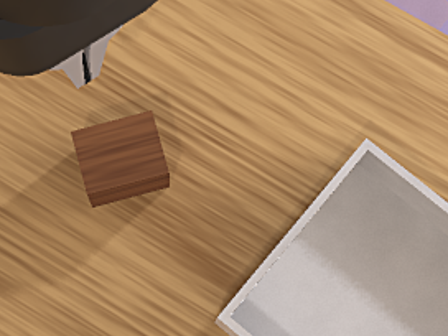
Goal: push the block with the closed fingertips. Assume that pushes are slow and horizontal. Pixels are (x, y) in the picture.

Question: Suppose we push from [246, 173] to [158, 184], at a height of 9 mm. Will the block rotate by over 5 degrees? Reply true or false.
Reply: true
